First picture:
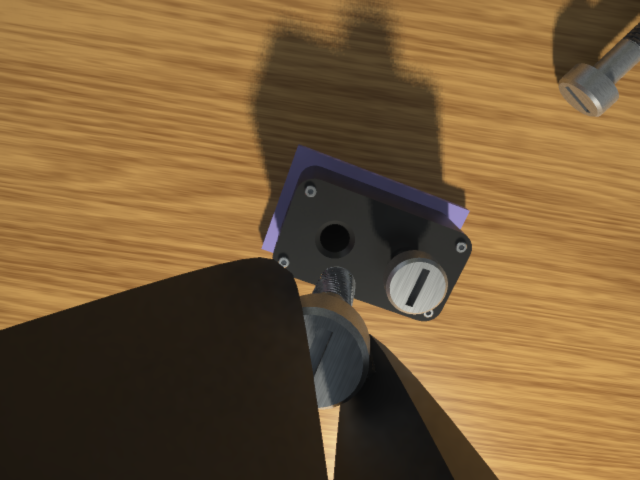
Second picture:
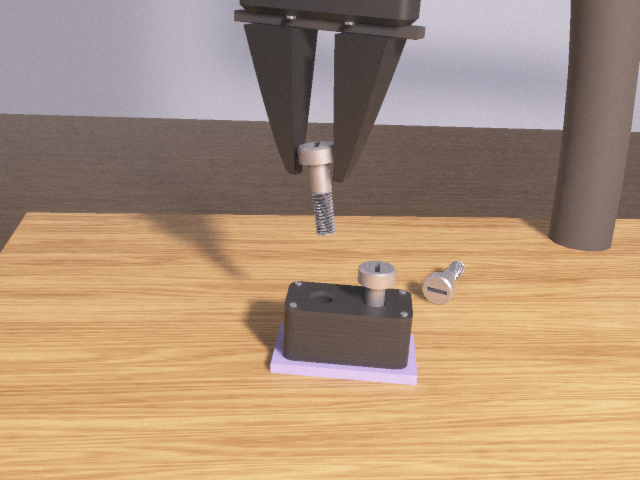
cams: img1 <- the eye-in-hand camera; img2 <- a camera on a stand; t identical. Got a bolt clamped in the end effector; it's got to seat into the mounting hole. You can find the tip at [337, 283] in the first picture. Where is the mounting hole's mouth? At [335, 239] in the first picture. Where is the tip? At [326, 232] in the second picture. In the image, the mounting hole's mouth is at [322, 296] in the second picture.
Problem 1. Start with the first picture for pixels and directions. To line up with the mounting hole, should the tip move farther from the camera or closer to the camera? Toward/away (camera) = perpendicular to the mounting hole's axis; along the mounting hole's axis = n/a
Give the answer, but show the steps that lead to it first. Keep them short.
The first picture: tip at [337, 283], mounting hole at [335, 239]
The second picture: tip at [326, 232], mounting hole at [322, 296]
Let g be the gap along the axis, d the offset away from the first picture's camera, and s the offset to the right in the first picture
s ≈ -0.7 mm
In the first picture it looks 13.8 mm out along the axis: 0.32 g + 0.95 d + 0.01 s = 13.8
In the second picture it looks 37.5 mm out along the axis: 0.91 g - 0.38 d + 0.17 s = 37.5
Solving: g = 41.6 mm, d = 0.5 mm
Final answer: closer

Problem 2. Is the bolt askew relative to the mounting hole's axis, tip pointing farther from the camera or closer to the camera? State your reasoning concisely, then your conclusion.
If it were straight, the bolt would be seen about 24° from end-on
It's seen about 18° from end-on
Its tail end leans 24 - 18 = 6° closer to the camera, so its tip points farther from the camera
Final answer: farther

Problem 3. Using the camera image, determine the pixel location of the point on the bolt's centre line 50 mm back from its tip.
[314, 356]

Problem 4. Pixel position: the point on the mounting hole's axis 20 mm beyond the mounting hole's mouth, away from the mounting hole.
[336, 257]

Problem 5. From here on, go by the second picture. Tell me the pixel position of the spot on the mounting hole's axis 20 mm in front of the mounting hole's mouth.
[324, 266]

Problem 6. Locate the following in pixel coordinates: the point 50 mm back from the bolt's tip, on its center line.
[317, 149]

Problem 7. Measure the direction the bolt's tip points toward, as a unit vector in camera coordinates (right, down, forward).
[0.10, 0.95, 0.29]

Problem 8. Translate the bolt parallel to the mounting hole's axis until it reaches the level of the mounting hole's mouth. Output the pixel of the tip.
[321, 297]

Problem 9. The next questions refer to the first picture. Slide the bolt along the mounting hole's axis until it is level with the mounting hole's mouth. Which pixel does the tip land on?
[333, 241]

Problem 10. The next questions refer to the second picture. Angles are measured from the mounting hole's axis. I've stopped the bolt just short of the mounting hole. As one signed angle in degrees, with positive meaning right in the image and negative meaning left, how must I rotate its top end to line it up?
9°

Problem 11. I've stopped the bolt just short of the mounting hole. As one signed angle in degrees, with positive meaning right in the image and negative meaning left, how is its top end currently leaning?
-9°
